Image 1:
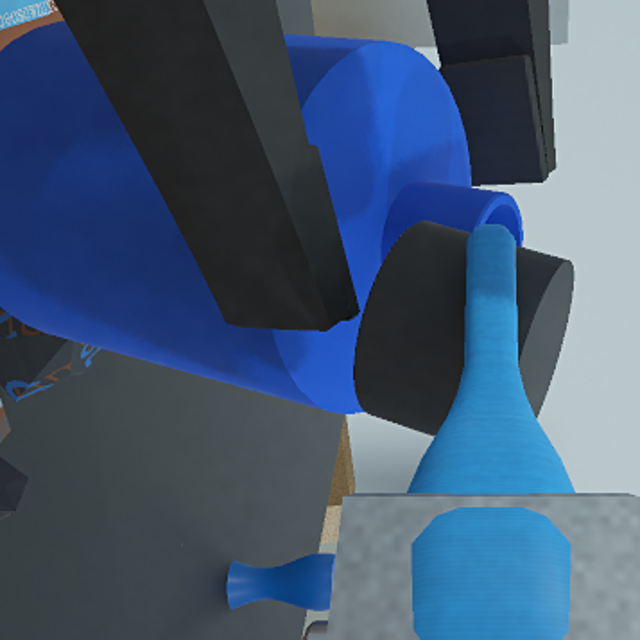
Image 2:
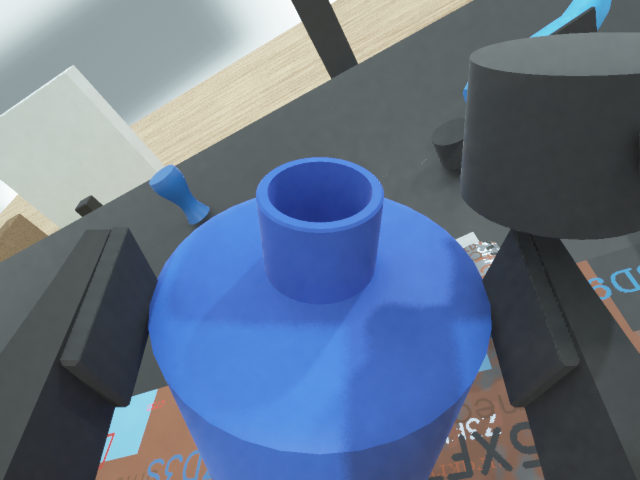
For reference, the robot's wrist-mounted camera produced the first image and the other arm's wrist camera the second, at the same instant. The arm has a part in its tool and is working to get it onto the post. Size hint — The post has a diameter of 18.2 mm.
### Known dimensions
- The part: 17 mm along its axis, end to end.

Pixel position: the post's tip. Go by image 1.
(498, 255)
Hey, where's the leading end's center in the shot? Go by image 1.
(399, 318)
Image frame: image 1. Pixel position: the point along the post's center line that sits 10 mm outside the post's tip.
(561, 266)
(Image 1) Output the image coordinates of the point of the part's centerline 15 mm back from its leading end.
(521, 355)
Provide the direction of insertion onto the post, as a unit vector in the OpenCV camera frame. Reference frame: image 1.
[-0.90, -0.20, 0.40]
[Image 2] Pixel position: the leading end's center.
(552, 192)
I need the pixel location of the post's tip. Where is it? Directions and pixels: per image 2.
(320, 189)
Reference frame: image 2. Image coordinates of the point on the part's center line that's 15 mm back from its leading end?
(578, 72)
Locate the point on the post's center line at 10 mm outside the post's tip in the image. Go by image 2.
(320, 123)
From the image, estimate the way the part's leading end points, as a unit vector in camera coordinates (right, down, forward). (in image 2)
[0.11, 0.84, 0.54]
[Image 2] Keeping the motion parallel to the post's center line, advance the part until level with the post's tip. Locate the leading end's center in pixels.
(546, 206)
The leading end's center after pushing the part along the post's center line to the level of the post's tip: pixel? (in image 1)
(382, 314)
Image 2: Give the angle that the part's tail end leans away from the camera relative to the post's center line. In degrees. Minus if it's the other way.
+7
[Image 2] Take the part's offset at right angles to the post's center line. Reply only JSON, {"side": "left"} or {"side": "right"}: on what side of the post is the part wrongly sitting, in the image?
{"side": "right"}
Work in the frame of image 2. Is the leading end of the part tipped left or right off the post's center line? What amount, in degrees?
right, 9 deg
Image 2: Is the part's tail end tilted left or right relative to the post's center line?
left
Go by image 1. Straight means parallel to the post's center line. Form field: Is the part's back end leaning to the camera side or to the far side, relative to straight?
The back end leans 10° to the far side.
